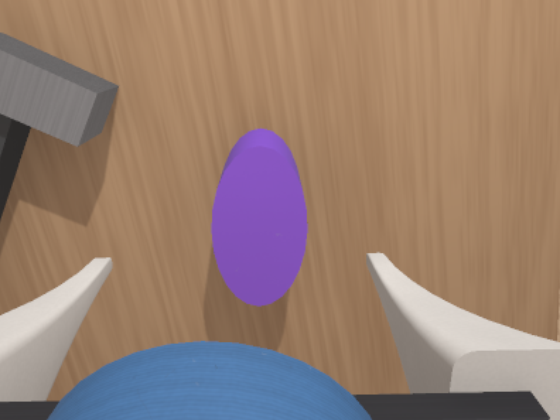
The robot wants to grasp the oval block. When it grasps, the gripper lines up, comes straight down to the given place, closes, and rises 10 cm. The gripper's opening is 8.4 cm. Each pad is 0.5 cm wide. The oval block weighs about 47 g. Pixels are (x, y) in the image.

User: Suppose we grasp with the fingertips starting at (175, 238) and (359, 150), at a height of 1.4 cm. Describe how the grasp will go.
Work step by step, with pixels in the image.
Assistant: Way in: clear.
The fingers overlap it by 1.4 cm from their tips.
Width at the pads: 3.9 cm
Once gripped, the pads press on it about 15° from head-on.
Weight: about 47 g
Center of mass: (260, 214), 0.7 cm horizontally from the middle of where it's gripped
The pads can hold that.
Answer: It's held firmly, and lifts cleanly.
